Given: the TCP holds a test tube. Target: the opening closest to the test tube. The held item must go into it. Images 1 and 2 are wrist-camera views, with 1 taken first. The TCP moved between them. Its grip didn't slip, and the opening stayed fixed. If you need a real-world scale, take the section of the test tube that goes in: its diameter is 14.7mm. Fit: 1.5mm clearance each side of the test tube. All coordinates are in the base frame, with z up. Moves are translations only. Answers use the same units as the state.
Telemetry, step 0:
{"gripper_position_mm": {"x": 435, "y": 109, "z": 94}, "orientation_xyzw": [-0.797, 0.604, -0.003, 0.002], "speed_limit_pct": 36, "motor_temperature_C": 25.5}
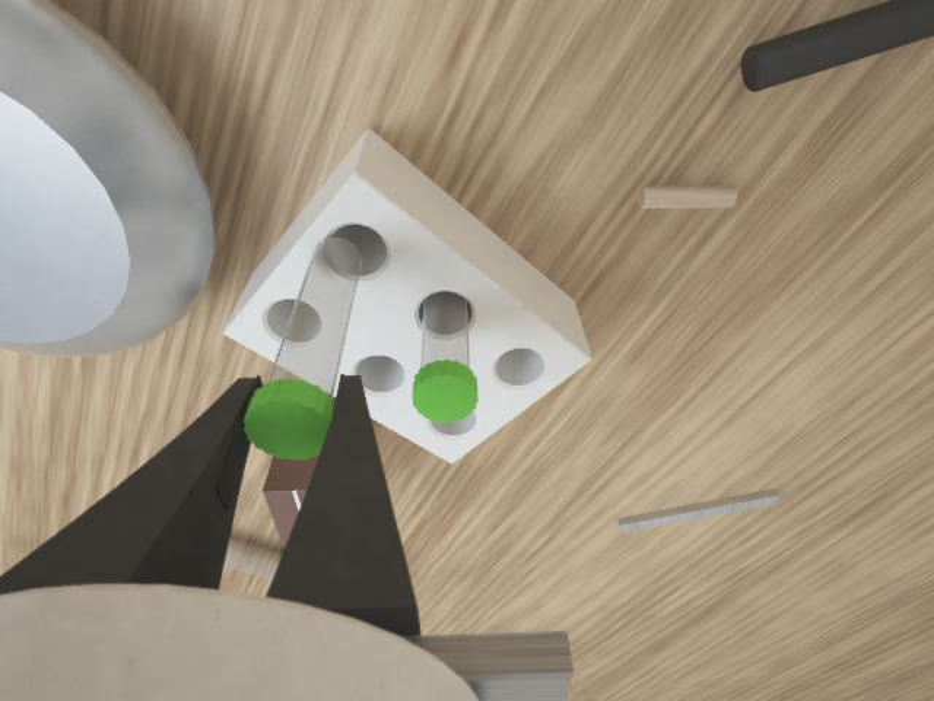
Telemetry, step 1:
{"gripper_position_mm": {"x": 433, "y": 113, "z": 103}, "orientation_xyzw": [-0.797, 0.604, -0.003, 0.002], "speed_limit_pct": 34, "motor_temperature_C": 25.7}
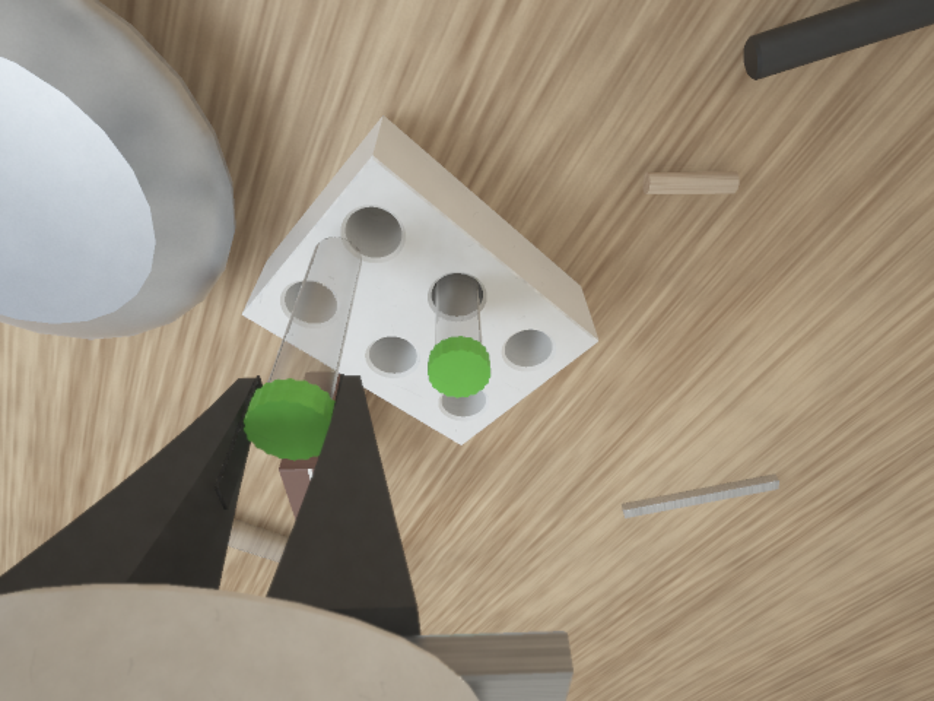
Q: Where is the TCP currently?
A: {"x": 433, "y": 113, "z": 103}
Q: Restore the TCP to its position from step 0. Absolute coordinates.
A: {"x": 435, "y": 109, "z": 94}
